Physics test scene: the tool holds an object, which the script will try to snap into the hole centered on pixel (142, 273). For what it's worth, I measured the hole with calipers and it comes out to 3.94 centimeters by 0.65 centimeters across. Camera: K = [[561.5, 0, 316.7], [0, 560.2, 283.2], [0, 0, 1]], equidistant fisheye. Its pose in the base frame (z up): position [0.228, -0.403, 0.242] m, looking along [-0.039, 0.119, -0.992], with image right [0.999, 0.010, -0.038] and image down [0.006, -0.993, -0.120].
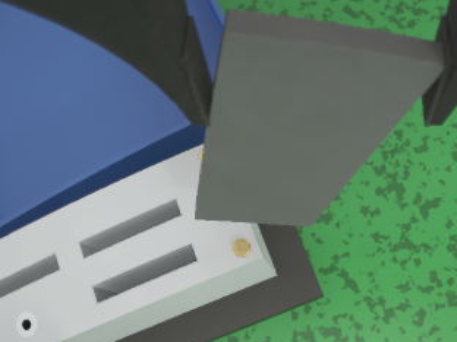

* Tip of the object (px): [253, 215]
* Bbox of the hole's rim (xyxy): [91, 243, 197, 303]
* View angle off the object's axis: 20°
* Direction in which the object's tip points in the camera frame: [-0.25, 0.19, 0.95]
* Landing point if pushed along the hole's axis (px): [256, 220]

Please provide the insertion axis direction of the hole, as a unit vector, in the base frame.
[0.00, 0.00, -1.00]

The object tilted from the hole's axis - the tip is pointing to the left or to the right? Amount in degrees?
Left, 17°

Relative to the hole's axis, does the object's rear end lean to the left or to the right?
Right

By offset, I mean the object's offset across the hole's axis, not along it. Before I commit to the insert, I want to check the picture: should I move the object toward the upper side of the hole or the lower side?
Move it toward the lower side in the picture.

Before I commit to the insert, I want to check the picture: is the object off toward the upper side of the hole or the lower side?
It's off toward the upper side in the picture.

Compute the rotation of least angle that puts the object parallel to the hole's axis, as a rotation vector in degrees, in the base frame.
[5, -16, 0]

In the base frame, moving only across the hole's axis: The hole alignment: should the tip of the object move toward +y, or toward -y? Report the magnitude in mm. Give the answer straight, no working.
-y, 18.1 mm

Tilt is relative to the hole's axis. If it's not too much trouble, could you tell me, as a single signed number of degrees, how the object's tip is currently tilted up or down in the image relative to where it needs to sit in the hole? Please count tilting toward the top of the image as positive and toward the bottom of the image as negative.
-4°

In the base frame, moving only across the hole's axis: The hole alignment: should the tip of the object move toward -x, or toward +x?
-x

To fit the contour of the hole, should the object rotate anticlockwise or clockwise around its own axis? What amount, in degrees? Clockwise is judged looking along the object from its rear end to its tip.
Anticlockwise, 22°
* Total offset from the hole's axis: 43.6 mm
